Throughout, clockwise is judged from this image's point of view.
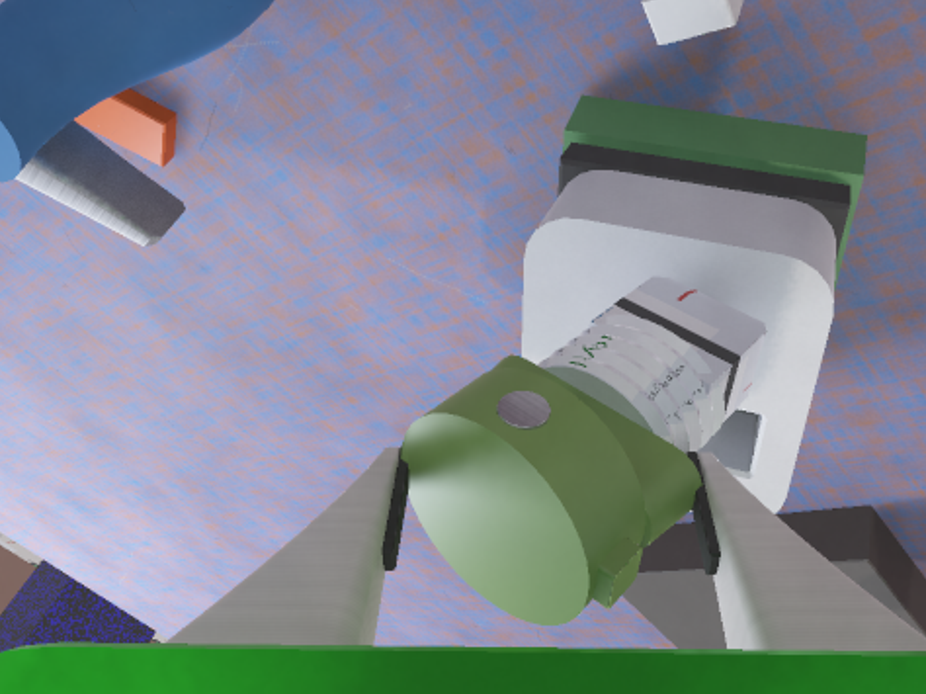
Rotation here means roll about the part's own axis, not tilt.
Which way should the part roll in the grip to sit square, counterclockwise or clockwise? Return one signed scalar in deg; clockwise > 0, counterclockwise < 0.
-4
